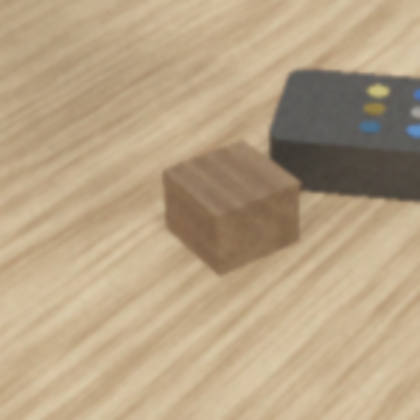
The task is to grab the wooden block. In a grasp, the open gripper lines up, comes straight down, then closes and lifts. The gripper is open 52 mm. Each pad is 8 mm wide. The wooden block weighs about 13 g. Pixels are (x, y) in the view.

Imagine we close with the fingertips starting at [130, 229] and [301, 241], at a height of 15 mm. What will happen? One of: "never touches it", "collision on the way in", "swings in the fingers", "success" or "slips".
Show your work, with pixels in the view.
Way in: clear.
The fingers overlap it by 8 mm from their tips.
They meet a corner or a slope.
That's too steep for friction to hold.
Answer: slips
